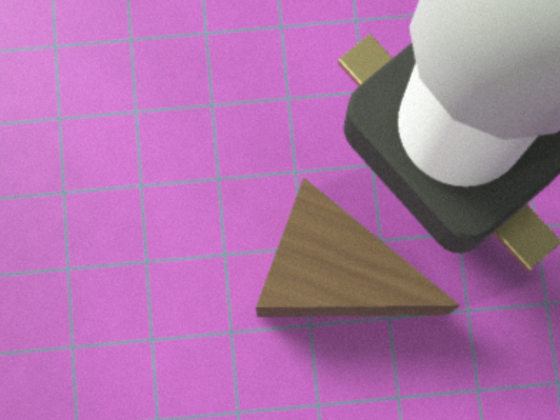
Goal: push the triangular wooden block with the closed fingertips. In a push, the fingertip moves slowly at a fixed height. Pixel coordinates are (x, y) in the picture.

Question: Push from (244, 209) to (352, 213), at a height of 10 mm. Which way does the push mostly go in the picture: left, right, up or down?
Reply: right

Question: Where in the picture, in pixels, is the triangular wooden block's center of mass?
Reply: (337, 269)

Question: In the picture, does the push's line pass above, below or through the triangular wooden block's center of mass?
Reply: Above it

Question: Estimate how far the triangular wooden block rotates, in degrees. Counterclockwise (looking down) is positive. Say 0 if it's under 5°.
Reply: -47
